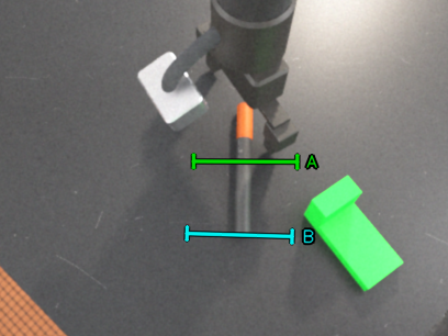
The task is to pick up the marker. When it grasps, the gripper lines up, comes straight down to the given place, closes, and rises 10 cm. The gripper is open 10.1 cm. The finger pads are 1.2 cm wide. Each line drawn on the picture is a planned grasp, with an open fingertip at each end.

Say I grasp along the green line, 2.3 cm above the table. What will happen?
The fingers miss it, and close on air.
